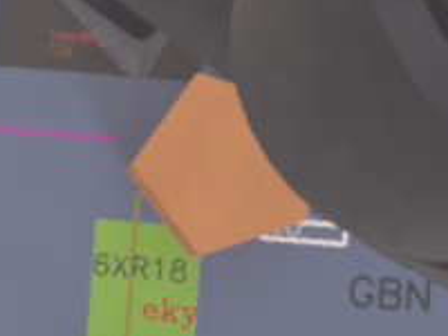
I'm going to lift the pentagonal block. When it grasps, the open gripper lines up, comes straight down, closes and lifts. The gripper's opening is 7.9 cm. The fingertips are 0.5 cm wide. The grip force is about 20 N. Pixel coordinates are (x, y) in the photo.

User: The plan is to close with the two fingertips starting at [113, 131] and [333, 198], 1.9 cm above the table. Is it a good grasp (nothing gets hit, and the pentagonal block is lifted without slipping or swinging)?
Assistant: Yes
